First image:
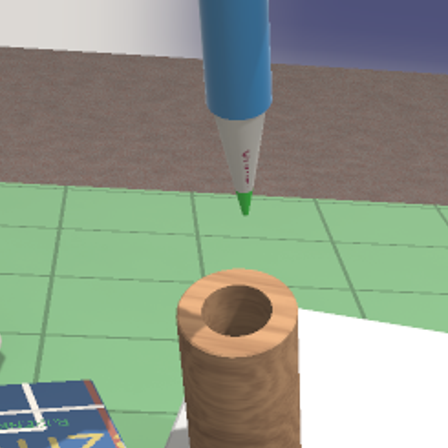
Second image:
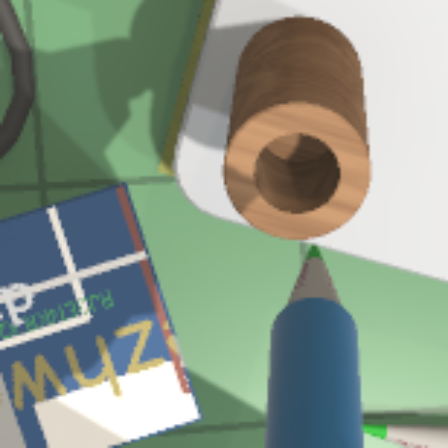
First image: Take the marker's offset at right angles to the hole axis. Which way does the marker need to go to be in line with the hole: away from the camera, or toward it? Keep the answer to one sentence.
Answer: It needs to go away from the camera.
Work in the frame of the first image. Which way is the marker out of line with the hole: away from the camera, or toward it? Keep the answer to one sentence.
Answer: It is out of line toward the camera.
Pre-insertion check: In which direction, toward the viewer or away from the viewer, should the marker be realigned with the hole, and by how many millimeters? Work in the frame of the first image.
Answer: Away from the viewer, 1 mm
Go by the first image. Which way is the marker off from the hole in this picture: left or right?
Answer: right
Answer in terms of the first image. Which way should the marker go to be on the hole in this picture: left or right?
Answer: left
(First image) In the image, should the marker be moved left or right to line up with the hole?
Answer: Left
